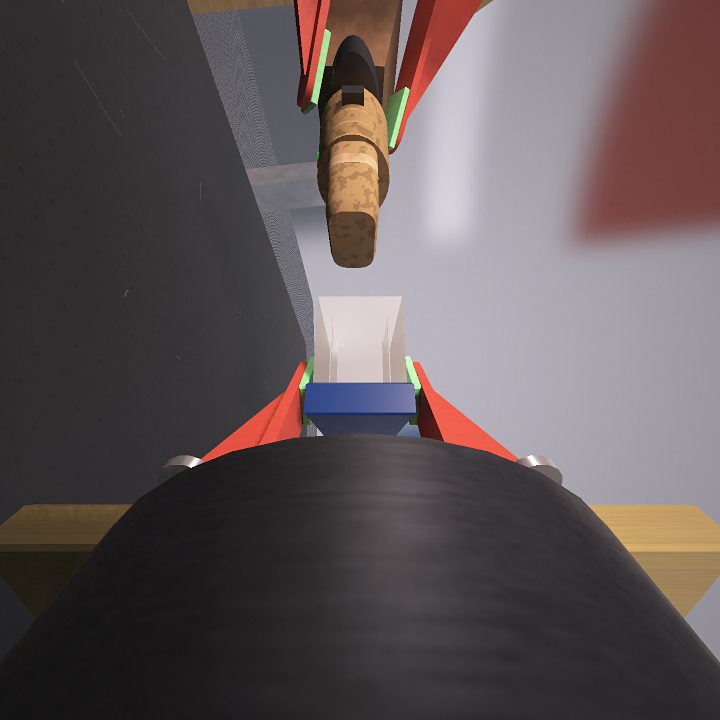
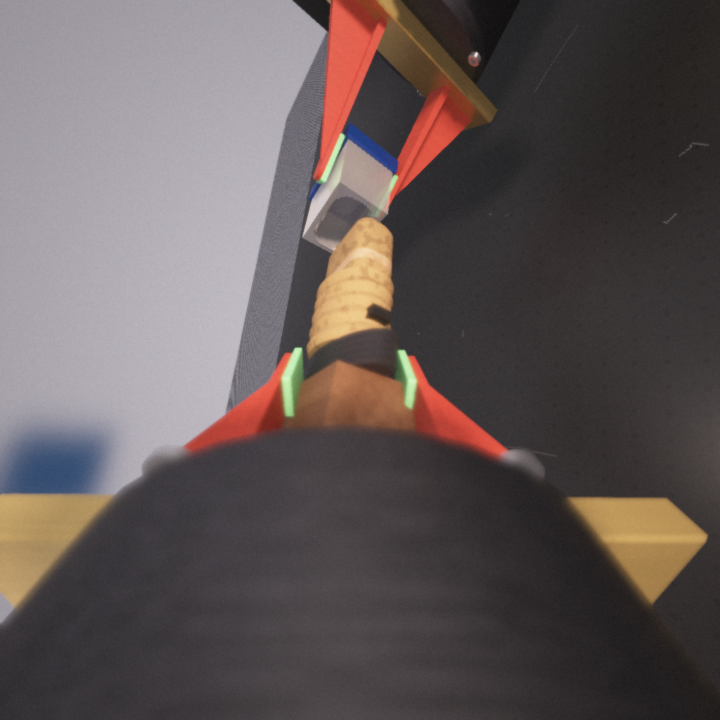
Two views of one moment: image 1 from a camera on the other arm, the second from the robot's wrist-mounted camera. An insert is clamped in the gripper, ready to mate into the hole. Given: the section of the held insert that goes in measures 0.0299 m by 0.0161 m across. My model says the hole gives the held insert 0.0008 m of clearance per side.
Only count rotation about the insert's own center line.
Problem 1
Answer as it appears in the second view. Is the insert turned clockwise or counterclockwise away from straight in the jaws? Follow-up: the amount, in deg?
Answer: 31.0° clockwise
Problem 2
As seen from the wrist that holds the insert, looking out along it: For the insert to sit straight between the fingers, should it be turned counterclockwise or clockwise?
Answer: counterclockwise
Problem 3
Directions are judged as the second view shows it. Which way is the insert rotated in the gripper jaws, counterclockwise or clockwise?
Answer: clockwise
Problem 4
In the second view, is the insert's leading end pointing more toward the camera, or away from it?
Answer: away
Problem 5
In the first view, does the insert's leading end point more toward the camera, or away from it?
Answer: toward
